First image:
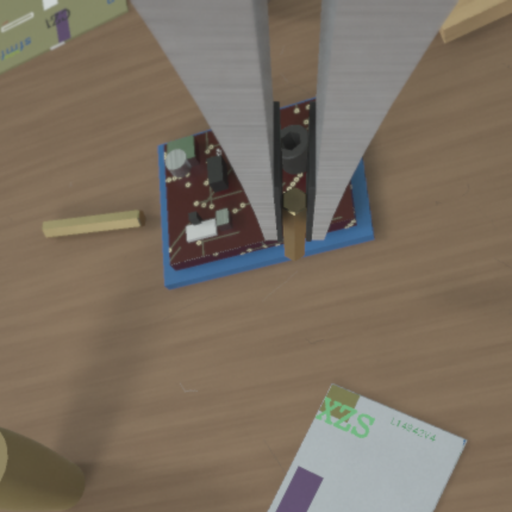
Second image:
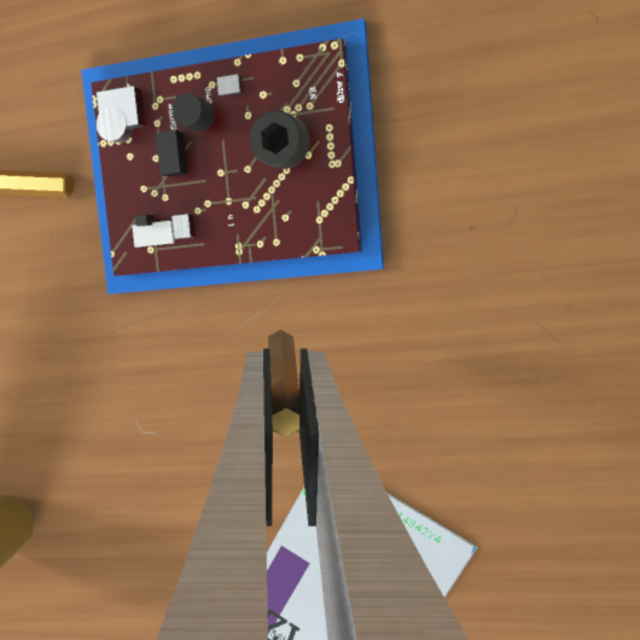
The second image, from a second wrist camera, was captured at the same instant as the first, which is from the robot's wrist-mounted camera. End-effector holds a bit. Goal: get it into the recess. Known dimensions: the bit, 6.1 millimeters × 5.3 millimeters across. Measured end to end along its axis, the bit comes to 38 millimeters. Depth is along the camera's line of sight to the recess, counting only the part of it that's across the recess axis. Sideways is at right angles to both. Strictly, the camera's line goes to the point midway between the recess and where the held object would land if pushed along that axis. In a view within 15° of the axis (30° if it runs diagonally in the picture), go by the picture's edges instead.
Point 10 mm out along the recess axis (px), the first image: [280, 118]
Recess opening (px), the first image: [290, 141]

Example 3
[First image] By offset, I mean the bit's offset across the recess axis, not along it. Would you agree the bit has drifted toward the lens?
Yes
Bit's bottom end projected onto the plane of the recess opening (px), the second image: [293, 337]
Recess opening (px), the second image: [274, 138]
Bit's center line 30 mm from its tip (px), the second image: [284, 401]
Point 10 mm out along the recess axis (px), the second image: [261, 132]

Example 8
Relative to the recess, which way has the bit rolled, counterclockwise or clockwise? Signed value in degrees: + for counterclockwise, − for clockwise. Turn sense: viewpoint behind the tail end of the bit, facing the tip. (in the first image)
-8

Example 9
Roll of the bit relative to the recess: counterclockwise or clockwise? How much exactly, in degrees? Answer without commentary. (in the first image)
Clockwise, 8°

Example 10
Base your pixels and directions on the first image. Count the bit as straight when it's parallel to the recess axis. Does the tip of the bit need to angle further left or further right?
Further right

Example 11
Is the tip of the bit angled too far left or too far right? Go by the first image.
Too far left
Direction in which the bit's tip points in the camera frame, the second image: [0.00, -0.40, 0.92]
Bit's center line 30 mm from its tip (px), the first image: [294, 213]
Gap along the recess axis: 10.5 mm

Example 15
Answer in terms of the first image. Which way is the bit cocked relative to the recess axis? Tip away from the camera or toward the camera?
Away

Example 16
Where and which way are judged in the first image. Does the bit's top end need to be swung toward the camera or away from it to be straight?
The top end needs to be swung away from the camera.
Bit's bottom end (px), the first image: [294, 250]
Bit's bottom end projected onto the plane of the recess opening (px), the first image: [305, 268]
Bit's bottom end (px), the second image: [280, 342]
